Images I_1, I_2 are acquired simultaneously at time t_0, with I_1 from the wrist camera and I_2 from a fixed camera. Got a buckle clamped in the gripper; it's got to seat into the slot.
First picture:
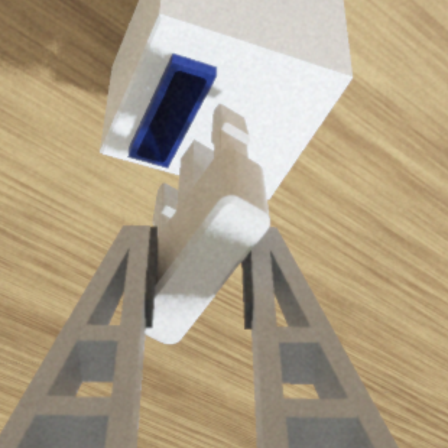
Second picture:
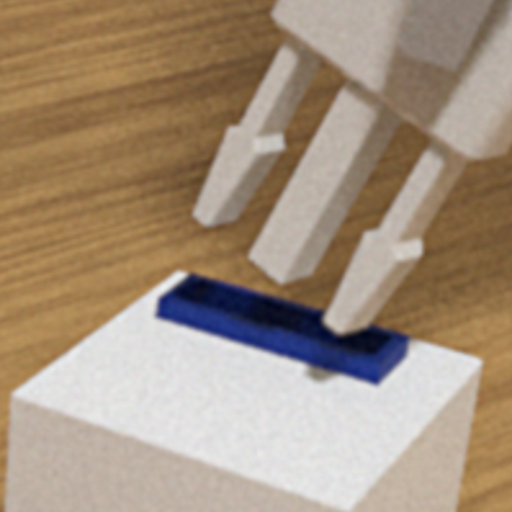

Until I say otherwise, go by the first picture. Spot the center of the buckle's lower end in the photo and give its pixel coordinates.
(200, 155)

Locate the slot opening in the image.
(170, 119)

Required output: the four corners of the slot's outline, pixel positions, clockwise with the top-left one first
(176, 69), (208, 79), (164, 163), (135, 155)

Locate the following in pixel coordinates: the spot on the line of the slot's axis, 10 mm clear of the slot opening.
(167, 150)

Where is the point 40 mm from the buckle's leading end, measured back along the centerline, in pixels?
(198, 252)

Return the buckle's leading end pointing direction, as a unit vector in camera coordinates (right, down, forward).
[-0.01, -0.47, 0.88]

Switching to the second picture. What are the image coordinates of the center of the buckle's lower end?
(278, 268)

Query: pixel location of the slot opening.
(281, 316)

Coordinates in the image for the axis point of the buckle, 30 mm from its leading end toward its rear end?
(391, 71)

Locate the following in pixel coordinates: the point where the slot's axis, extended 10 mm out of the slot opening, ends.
(289, 248)

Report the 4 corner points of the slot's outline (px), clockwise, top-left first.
(171, 296), (196, 278), (395, 336), (374, 357)

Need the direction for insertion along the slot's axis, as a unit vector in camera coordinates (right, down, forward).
[-0.02, 0.90, 0.44]

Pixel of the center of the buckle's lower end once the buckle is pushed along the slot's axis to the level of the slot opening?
(269, 338)

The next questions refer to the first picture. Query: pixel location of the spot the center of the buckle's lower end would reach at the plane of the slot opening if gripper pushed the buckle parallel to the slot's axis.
(201, 123)

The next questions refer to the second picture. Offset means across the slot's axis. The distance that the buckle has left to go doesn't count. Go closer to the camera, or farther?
Farther.

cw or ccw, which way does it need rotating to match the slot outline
ccw

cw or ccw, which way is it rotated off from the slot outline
cw

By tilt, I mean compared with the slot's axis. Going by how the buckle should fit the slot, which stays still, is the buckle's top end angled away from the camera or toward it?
The top end is angled 2 degrees toward the camera.

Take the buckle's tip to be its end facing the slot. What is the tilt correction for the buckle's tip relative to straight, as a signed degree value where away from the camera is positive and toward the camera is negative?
-2°

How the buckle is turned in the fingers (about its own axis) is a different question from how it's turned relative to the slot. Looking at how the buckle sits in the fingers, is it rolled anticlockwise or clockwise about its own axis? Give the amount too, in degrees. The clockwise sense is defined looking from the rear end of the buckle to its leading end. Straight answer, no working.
clockwise, 32 degrees

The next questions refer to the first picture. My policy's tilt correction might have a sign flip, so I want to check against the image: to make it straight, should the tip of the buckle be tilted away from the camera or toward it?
The tip should be tilted toward the camera.

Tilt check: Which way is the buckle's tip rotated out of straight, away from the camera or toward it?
The tip is rotated 20° away from the camera.
